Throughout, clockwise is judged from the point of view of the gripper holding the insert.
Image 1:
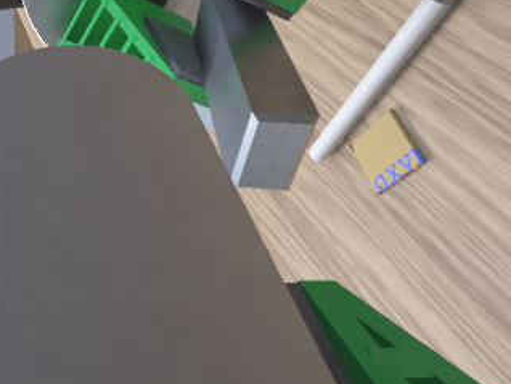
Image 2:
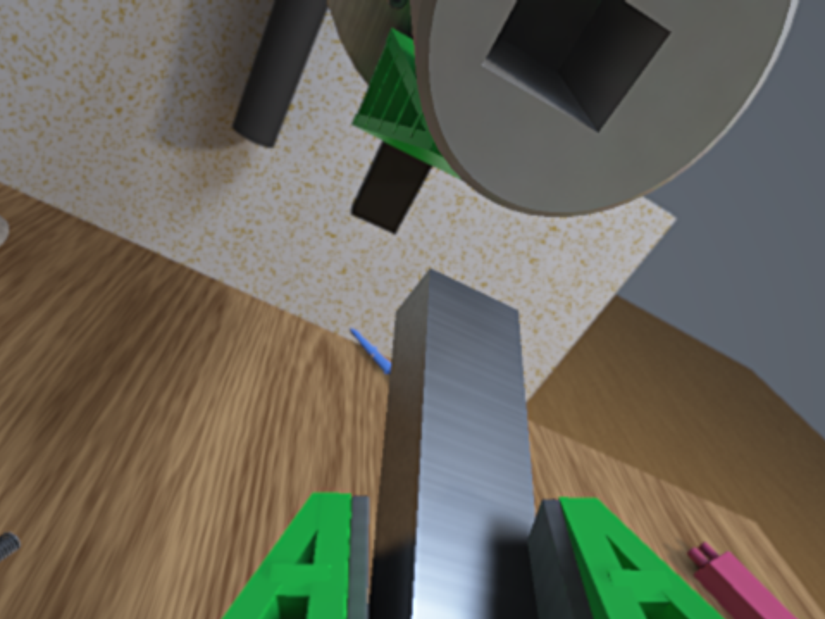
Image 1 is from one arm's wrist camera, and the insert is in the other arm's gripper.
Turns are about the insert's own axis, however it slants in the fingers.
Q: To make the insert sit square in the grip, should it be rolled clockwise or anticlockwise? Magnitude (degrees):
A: anticlockwise, 26°
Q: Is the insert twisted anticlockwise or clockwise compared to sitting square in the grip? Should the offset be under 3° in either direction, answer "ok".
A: clockwise
